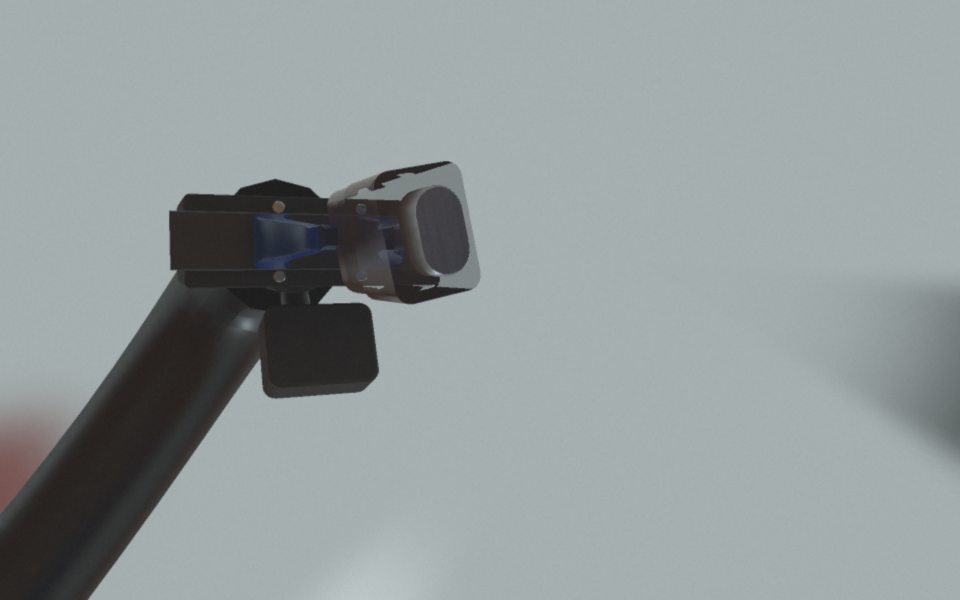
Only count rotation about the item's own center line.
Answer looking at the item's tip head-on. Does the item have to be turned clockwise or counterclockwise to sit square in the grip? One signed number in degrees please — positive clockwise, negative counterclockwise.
12

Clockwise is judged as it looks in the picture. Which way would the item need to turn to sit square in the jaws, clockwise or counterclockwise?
clockwise

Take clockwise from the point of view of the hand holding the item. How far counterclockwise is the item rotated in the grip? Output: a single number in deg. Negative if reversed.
-12
